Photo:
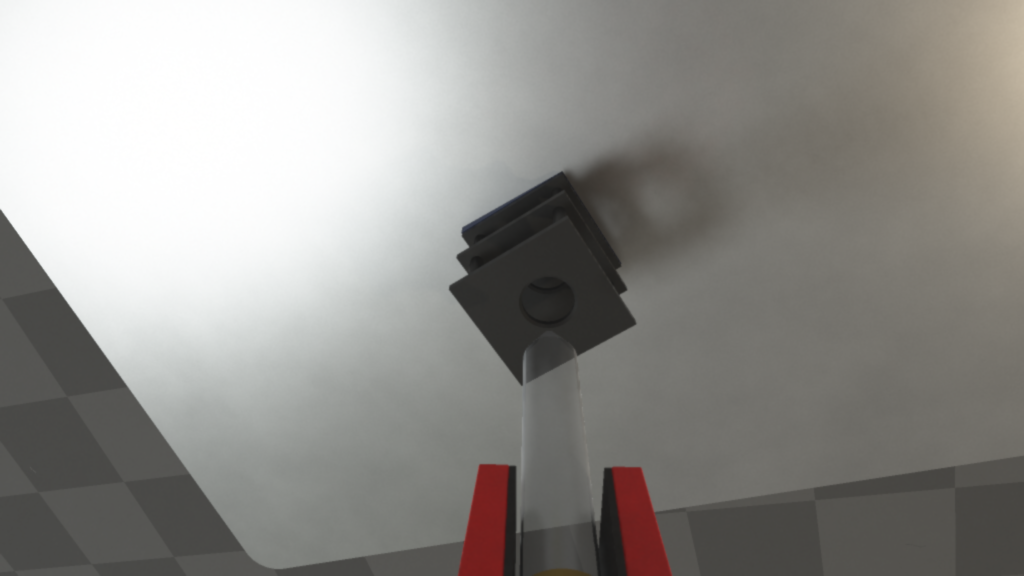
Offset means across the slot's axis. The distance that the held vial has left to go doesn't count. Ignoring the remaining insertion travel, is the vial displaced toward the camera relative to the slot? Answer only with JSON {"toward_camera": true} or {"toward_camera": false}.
{"toward_camera": false}
